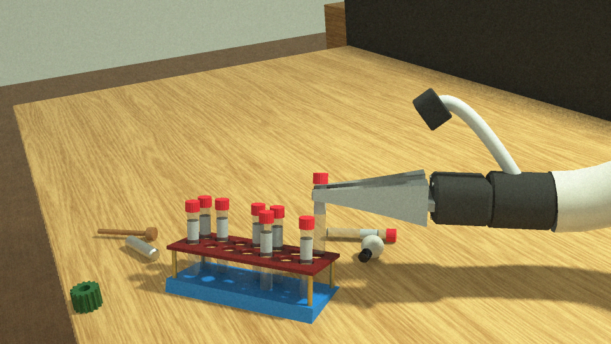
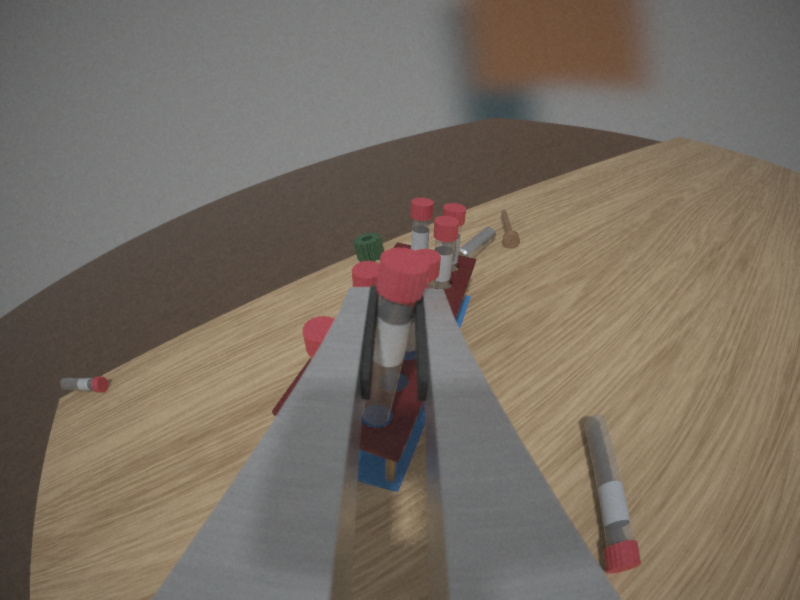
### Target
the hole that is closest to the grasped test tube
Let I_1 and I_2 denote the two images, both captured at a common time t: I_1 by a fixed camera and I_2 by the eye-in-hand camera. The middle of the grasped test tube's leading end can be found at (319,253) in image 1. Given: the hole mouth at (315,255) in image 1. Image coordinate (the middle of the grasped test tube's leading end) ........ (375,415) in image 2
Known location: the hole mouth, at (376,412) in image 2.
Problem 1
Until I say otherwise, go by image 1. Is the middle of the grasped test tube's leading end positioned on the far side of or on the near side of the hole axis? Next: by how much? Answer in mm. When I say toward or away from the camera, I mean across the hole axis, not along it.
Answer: Near side, 0.5 mm
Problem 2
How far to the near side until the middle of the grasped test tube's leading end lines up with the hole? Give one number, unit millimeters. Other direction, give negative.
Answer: -0.5
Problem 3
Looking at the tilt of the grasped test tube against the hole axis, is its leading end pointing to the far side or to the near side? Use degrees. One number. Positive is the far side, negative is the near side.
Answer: -8
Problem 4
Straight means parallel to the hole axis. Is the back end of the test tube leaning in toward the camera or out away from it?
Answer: away
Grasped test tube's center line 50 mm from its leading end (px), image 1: (320,203)
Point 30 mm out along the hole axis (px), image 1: (316,226)
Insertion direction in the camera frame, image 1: [-0.01, 0.98, 0.20]
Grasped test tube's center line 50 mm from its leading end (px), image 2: (391,334)
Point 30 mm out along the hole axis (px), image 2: (374,369)
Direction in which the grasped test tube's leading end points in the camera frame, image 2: [-0.16, 0.78, 0.60]
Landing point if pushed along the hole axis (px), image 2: (375,418)
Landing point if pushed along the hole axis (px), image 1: (318,255)
